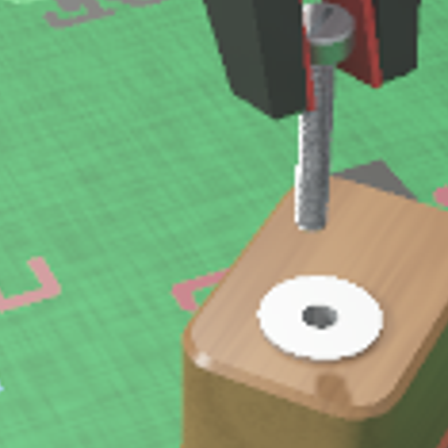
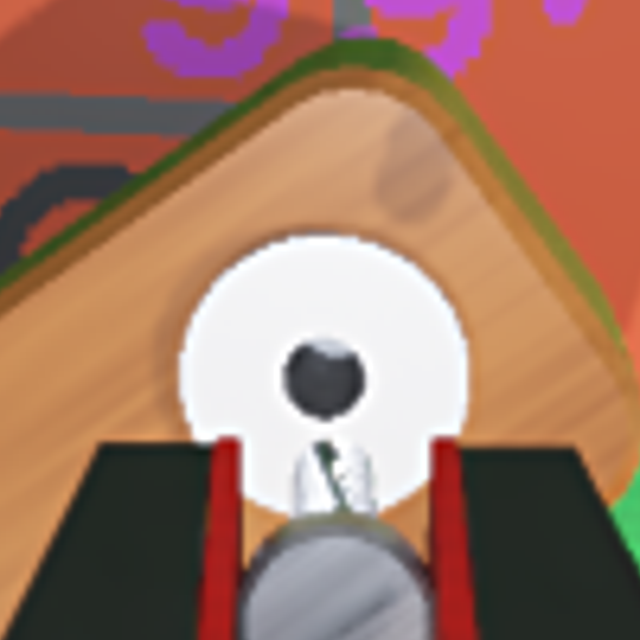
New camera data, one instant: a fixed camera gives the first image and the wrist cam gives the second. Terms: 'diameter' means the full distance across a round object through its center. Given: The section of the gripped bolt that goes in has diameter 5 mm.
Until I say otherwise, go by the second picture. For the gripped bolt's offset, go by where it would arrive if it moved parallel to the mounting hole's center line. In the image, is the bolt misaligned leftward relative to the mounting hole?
No

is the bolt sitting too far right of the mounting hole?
yes

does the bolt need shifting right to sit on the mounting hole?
no

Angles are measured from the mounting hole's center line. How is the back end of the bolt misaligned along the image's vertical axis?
Tilted up

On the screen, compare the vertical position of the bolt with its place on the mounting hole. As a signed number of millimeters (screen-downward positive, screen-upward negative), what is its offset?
+2.3 mm

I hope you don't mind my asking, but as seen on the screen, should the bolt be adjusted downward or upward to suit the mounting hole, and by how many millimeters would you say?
Upward, 2.3 mm

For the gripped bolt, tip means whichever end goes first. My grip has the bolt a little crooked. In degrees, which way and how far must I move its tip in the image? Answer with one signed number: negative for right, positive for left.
-2.4°

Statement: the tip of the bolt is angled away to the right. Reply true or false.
false

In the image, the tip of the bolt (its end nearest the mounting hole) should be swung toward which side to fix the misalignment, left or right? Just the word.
right
